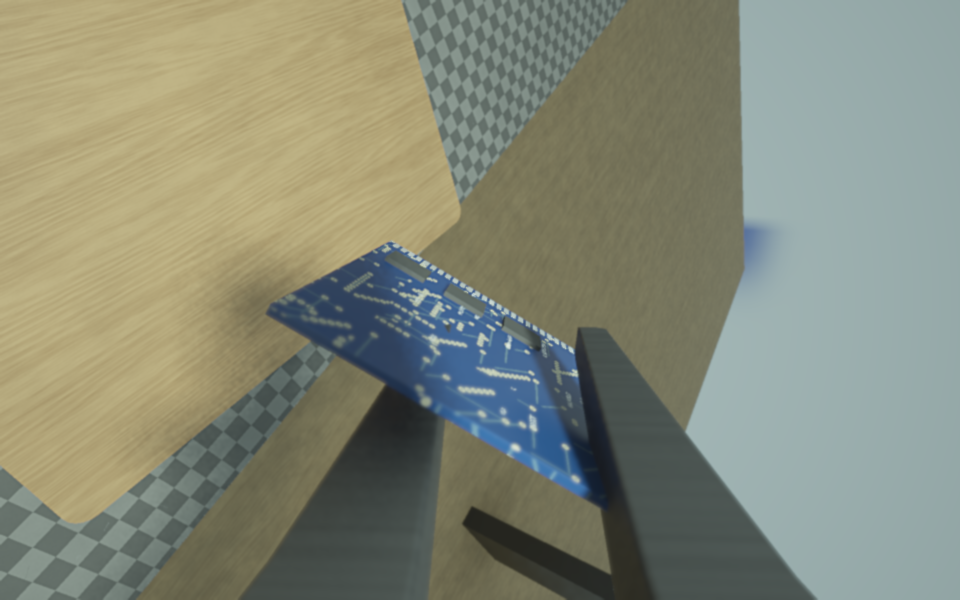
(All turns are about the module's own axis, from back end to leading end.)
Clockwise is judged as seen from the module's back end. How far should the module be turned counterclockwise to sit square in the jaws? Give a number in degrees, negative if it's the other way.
30
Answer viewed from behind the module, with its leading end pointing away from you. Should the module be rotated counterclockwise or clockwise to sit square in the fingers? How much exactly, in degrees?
30 deg counterclockwise
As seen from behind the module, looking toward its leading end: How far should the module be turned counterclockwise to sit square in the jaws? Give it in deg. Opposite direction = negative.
30
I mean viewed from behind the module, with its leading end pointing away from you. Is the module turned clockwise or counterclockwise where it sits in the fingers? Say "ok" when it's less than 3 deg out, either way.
Clockwise
